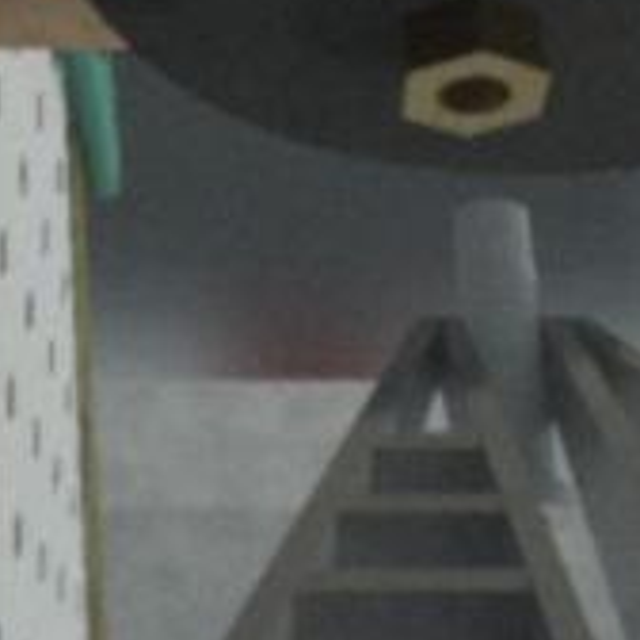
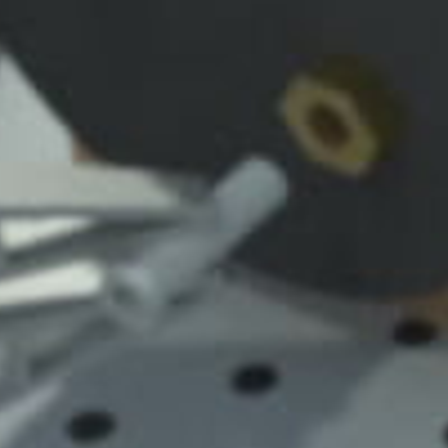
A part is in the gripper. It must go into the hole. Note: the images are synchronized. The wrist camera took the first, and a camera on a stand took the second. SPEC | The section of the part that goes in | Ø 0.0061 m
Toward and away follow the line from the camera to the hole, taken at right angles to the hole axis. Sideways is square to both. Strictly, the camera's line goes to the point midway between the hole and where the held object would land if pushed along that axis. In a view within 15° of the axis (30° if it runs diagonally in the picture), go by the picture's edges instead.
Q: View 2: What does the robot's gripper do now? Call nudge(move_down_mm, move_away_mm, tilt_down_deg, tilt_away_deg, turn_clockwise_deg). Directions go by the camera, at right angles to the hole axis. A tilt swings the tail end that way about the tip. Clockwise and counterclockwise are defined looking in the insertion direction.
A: nudge(0.1, 0.2, 0, 0, 0)
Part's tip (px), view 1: (489, 216)
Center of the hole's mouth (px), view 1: (474, 95)
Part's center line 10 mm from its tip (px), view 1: (502, 330)
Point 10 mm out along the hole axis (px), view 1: (485, 198)
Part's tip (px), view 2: (265, 180)
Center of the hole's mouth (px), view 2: (328, 126)
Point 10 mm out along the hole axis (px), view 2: (275, 173)
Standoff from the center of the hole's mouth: 11.7 mm
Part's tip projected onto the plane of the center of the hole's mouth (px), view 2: (327, 125)
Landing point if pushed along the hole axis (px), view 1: (476, 95)
